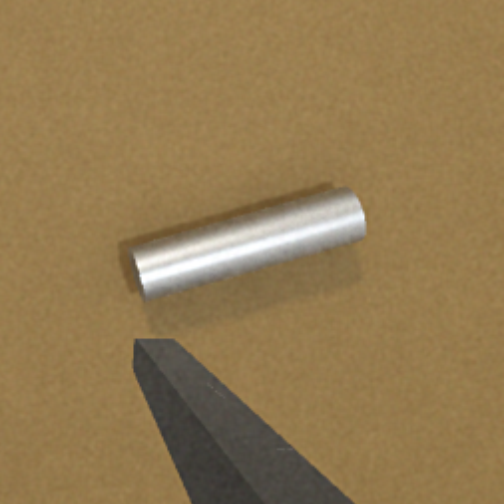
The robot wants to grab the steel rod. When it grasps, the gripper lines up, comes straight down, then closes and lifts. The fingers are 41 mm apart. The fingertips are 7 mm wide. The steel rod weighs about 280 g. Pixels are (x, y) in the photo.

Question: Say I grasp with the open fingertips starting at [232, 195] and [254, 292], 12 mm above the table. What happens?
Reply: It's held firmly, and lifts cleanly.
